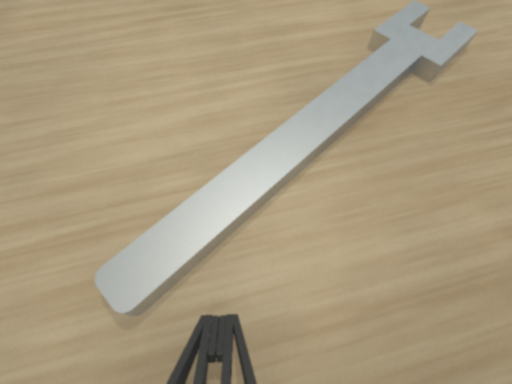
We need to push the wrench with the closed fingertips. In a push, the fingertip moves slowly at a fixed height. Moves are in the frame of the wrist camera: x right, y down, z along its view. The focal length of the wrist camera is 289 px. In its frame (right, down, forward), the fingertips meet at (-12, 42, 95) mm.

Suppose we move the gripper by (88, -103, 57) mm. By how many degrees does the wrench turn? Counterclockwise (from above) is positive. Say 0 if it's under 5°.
0
